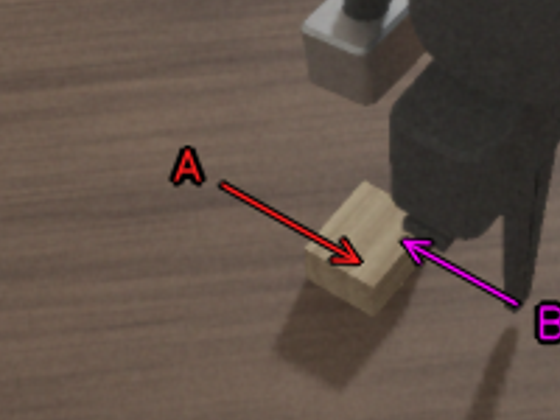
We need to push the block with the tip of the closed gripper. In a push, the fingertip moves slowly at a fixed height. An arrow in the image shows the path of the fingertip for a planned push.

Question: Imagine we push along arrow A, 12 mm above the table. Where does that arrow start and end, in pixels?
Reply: From (222, 185) to (357, 261)

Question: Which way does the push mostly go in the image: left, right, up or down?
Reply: right

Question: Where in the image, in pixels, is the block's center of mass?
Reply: (368, 248)

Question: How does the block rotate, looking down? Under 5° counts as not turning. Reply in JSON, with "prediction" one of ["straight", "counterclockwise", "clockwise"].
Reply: {"prediction": "counterclockwise"}
